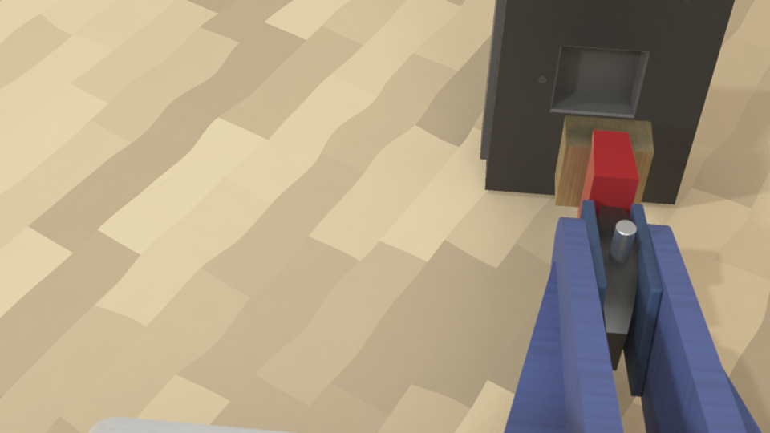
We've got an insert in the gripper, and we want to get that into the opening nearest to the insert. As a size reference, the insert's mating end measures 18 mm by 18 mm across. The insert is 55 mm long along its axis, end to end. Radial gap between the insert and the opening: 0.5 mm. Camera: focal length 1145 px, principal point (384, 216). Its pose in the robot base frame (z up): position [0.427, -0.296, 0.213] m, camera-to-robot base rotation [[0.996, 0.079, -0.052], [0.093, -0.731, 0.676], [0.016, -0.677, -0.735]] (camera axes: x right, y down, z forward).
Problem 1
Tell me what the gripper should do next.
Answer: It's lined up and straight, so guide it straight in.
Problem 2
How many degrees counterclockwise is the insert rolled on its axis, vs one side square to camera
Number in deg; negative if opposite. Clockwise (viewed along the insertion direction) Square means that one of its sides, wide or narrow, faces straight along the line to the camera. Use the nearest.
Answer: -10.8
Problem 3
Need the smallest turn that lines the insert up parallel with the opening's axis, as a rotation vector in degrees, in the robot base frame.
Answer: [0, 0, 0]
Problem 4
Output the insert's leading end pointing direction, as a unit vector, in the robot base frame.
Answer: [0.00, 1.00, 0.00]
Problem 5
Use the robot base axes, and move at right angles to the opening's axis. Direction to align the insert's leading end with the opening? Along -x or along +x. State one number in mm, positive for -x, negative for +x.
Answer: 0.0
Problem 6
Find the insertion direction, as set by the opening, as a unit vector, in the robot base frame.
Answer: [0.00, 1.00, 0.00]
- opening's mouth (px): (598, 82)
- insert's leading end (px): (601, 147)
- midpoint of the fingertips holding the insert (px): (604, 252)
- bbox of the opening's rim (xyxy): [551, 47, 647, 116]
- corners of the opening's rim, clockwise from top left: (562, 47), (647, 53), (632, 116), (551, 110)
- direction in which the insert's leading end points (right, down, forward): [0.09, -0.73, 0.68]
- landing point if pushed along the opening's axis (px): (598, 82)
